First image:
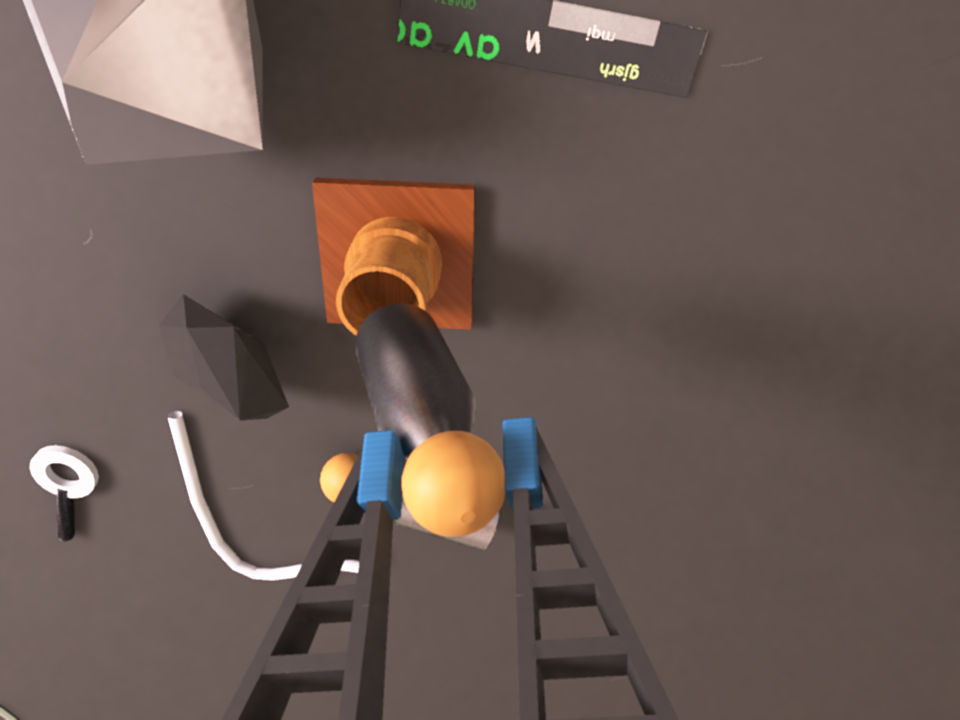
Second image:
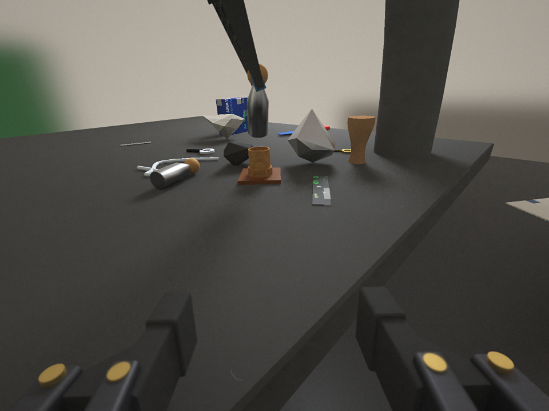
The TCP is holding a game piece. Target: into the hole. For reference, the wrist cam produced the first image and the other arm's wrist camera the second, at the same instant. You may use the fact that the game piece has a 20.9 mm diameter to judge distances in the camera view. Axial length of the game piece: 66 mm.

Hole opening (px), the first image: (380, 306)
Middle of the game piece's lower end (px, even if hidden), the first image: (397, 341)
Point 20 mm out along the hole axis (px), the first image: (366, 346)
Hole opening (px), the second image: (258, 148)
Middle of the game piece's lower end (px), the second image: (258, 133)
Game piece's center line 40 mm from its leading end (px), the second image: (257, 94)
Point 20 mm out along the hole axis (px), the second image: (257, 130)
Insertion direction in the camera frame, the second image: [0.03, 0.90, 0.43]
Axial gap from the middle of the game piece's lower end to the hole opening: 18 mm
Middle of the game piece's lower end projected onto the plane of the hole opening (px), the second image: (259, 150)
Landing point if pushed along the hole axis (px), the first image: (407, 305)

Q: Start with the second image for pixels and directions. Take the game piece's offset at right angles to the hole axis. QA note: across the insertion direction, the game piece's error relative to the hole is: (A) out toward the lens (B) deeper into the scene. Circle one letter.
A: A

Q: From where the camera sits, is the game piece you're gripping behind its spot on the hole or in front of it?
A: In front

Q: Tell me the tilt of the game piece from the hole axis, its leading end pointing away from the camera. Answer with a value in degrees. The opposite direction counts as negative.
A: 19

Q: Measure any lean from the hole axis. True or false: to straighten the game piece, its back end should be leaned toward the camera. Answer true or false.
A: false

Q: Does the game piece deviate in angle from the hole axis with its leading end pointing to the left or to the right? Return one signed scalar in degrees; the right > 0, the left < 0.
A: -3

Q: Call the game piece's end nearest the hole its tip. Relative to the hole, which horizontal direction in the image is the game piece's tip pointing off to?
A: Left
